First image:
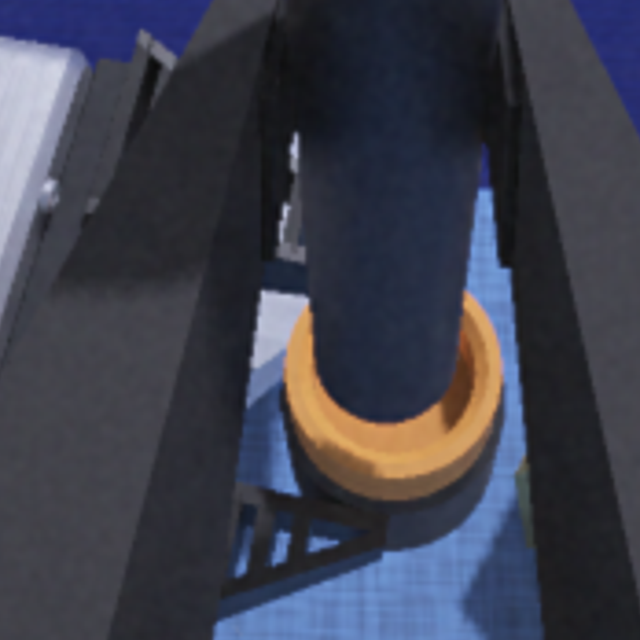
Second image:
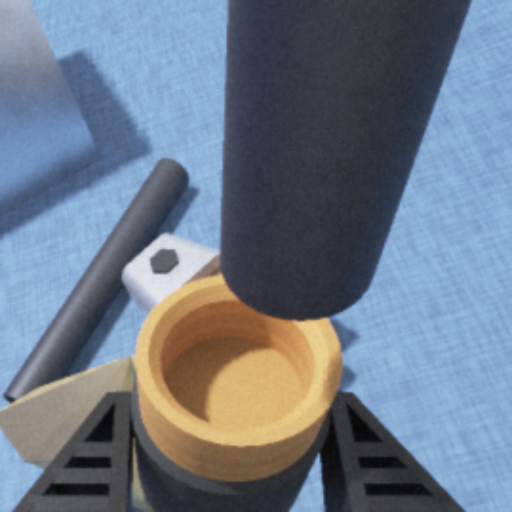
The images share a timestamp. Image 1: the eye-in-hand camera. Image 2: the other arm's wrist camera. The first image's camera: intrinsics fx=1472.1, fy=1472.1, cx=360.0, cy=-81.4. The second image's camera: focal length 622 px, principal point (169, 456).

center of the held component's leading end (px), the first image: (385, 352)
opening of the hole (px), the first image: (393, 365)
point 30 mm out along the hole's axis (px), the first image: (394, 285)
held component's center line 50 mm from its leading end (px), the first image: (389, 160)
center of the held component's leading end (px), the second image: (296, 259)
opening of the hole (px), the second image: (238, 354)
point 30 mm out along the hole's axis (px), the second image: (268, 179)
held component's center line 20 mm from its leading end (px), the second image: (327, 93)
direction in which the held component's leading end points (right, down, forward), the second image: [0.05, 0.43, 0.90]
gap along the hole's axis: 19.2 mm
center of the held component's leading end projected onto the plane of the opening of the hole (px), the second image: (272, 355)
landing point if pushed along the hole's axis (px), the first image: (385, 399)

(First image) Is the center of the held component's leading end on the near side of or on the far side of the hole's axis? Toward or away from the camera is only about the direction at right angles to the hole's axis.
near side

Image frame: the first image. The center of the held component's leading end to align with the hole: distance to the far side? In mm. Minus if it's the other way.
+4.7

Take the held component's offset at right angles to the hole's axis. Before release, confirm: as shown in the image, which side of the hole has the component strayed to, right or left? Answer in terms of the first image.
Left

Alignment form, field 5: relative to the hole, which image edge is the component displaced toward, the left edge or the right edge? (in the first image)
Left edge

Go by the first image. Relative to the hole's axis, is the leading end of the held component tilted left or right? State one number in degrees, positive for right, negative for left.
0

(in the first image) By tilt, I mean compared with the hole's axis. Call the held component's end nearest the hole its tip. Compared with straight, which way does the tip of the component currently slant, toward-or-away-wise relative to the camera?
Toward the camera
